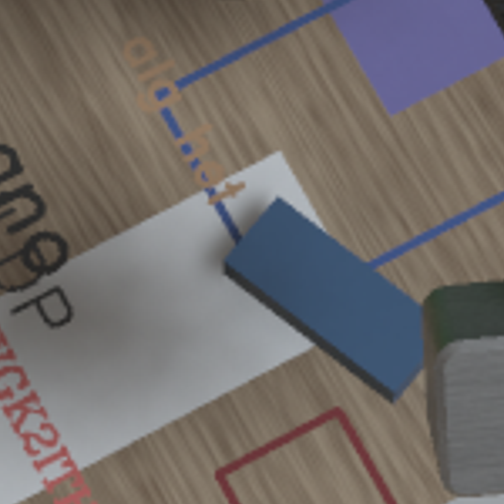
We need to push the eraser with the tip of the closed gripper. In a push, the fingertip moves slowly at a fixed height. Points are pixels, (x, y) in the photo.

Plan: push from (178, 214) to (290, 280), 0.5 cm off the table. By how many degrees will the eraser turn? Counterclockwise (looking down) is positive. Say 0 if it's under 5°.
0
